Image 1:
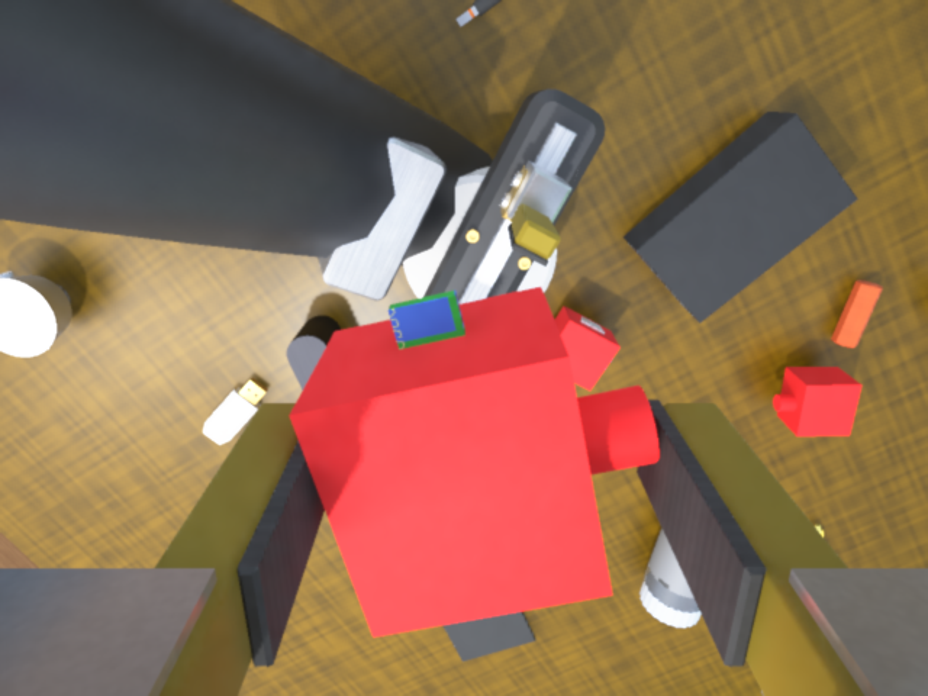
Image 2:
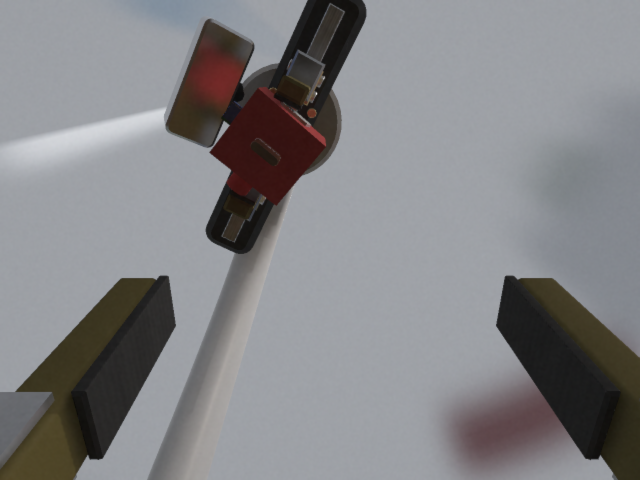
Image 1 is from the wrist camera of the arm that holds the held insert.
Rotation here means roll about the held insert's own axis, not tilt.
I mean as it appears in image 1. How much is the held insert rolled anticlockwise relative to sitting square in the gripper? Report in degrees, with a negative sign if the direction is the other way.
13.0

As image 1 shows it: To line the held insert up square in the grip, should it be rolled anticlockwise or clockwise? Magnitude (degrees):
Clockwise, 13.0°

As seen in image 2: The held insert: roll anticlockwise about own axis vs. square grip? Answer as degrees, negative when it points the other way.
-13.0

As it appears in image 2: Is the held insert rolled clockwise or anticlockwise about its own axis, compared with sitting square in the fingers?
Clockwise
